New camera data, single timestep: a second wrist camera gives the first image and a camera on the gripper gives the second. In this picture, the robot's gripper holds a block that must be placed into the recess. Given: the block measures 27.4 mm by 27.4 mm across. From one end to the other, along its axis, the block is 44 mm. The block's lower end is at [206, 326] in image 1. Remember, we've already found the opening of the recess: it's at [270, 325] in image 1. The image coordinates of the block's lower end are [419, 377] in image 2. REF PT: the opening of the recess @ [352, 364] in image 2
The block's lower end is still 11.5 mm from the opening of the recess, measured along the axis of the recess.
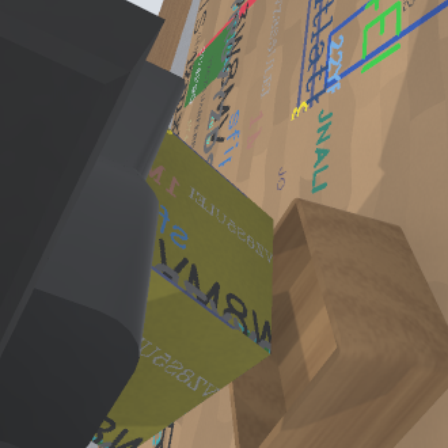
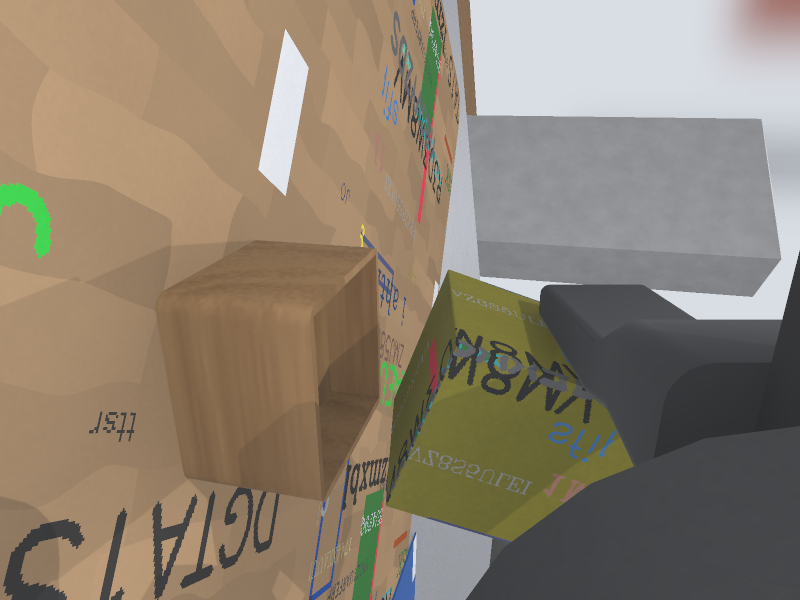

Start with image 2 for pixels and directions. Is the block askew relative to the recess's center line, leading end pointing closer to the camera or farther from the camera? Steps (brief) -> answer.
If it were straight, the block would be seen about 79° from end-on
It's seen about 100° from end-on
Its back end leans 100 - 79 = 21° farther from the camera, so its leading end points closer to the camera
Final answer: Closer

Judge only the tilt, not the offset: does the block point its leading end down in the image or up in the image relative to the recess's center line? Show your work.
Leading end at [419, 377]
30 mm back along its center line: [594, 435]
If it were straight, that would be at [624, 401]
The difference has a component of 39.6 px down in the image
At about 6.69 px/mm, that's 39.6 / 6.69 = 5.9 mm
Its back end leans asin(5.9 / 30) = 11° that way, so its leading end points up in the image
Final answer: Up

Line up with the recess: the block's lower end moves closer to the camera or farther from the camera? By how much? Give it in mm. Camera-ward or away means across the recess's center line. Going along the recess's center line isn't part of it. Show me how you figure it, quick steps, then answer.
Image 2: leading end at [419, 377], recess at [352, 364]
Image 1: leading end at [206, 326], recess at [270, 325]
Let g be the gap along the axis, d the offset away from image 2's camera, and s the offset downward in image 2
s ≈ 0.8 mm
In image 2 it looks 10.5 mm out along the axis: 0.95 g + 0.3 d = 10.5
In image 1 it looks 1.5 mm across the axis (down is positive): -0.98 d - 0.2 s = 1.5
Solving: g = 11.6 mm, d = -1.7 mm
Final answer: Farther, 1.7 mm

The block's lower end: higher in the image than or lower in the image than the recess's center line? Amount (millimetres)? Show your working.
Leading end at [419, 377], recess at [352, 364]
Gap along the axis ≈ 11.5 mm
Pushed straight in, it lands at [348, 369]
Its miss has a component of 4.9 px down in the image
Scale that way ≈ 6.28 px/mm
Offset = 4.9 / 6.28 = 0.8 mm
Final answer: Lower, 0.8 mm
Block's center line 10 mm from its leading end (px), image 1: [157, 290]
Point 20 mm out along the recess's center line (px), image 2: [475, 378]
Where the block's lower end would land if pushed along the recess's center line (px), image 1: [272, 336]
